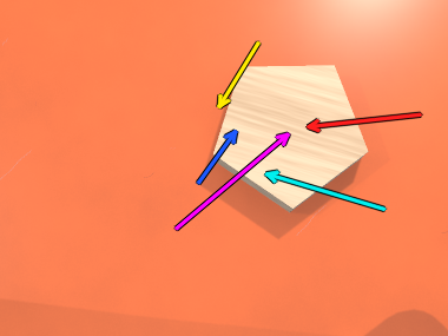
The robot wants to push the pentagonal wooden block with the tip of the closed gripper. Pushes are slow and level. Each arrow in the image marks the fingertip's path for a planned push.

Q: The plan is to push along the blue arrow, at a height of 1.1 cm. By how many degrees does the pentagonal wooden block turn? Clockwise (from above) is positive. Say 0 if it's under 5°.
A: 19

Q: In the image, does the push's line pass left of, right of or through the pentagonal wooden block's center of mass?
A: Left of it

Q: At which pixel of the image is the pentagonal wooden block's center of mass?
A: [288, 132]

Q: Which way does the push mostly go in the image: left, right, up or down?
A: up

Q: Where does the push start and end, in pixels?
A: From [198, 182] to [235, 132]
